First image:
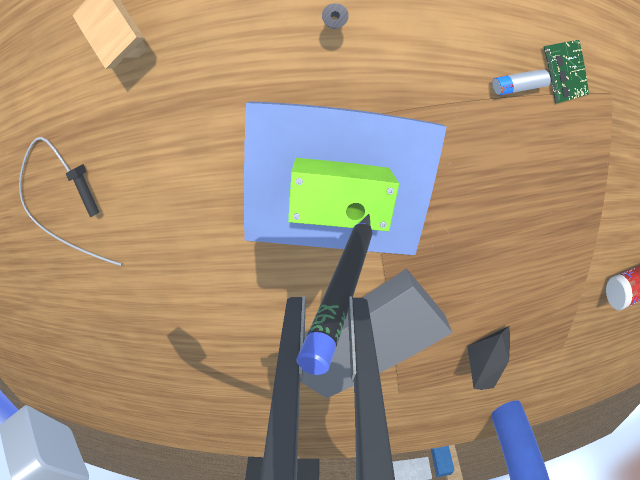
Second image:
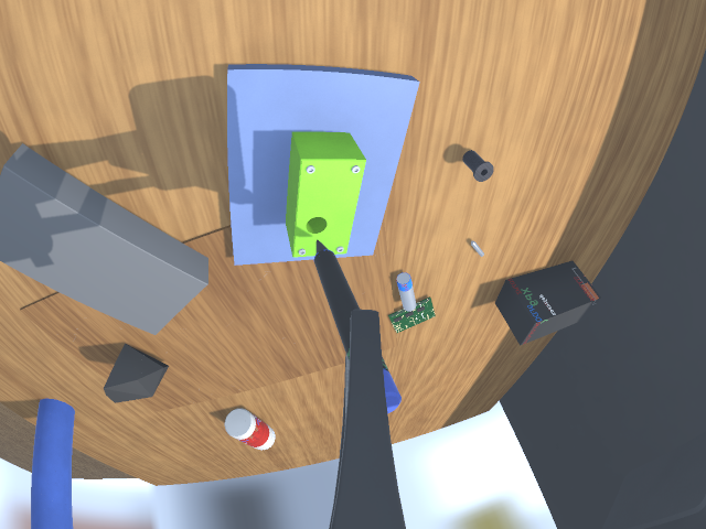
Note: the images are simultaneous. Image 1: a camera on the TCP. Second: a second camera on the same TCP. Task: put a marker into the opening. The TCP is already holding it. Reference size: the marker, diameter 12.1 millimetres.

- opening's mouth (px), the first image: (355, 211)
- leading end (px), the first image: (368, 214)
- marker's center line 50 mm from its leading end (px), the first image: (354, 255)
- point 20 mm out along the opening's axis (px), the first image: (358, 225)
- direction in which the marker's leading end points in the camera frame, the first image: [0.28, -0.49, 0.82]
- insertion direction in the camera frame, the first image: [0.01, -0.50, 0.87]
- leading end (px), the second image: (317, 240)
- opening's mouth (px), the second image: (316, 225)
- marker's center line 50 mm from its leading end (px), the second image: (335, 285)
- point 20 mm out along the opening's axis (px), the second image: (323, 248)
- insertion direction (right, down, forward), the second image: [-0.27, -0.71, 0.66]
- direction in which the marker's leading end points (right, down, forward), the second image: [-0.26, -0.49, 0.83]
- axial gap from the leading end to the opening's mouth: 4 mm
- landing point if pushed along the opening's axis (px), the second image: (316, 236)
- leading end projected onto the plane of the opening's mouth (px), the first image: (368, 212)
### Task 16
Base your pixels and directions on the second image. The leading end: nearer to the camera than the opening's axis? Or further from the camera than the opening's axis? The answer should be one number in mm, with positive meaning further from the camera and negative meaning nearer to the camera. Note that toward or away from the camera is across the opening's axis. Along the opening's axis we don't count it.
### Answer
8
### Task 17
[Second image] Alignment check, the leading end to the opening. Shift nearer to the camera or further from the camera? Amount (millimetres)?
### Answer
nearer, 8 mm
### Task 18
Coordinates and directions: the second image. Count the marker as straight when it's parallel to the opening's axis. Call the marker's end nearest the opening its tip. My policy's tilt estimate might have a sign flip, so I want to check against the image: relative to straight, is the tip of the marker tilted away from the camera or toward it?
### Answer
The tip is tilted away from the camera.
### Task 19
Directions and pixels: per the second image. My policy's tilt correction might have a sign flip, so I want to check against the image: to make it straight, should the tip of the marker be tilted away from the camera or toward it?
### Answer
The tip should be tilted toward the camera.
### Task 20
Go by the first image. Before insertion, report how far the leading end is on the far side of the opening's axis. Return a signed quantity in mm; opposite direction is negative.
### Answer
3
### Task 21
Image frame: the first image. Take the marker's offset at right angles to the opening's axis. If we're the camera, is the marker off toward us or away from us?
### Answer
away from us
